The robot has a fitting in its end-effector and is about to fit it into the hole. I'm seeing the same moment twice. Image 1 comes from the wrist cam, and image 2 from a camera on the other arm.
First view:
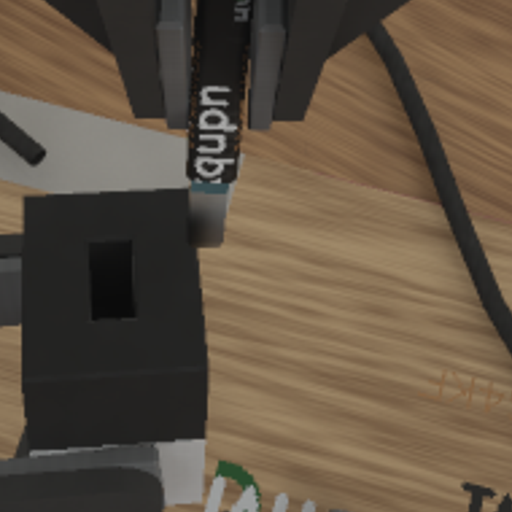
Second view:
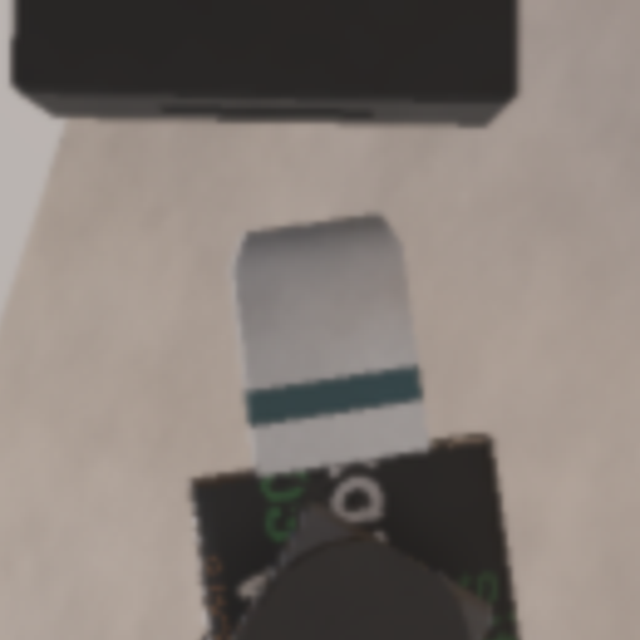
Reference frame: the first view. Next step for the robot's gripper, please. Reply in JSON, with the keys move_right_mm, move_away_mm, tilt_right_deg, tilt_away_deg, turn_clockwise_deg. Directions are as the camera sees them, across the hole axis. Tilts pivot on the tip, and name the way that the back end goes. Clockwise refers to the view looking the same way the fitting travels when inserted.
{"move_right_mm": -9.8, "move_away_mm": -2.9, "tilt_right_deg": -2, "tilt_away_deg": -9, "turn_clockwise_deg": -6}

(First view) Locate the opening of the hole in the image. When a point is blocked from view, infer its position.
(111, 276)

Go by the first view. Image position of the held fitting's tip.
(204, 223)

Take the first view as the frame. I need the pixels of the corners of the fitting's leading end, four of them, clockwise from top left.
(191, 200), (219, 201), (218, 248), (189, 247)

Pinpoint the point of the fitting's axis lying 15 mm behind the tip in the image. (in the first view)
(214, 111)

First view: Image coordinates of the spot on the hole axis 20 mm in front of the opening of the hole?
(108, 151)

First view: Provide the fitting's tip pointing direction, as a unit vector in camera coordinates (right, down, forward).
[-0.10, 0.81, 0.58]

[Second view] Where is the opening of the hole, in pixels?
(268, 111)

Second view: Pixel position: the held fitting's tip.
(310, 222)

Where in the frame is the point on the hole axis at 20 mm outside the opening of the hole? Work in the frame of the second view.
(255, 518)

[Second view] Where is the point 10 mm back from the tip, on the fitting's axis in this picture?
(334, 409)

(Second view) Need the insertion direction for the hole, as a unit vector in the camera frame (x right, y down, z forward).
[0.02, -0.98, 0.21]

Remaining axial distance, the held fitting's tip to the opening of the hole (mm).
5 mm

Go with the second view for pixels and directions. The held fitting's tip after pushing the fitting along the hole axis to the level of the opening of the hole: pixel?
(313, 124)

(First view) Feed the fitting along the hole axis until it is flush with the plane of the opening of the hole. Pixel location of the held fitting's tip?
(203, 254)
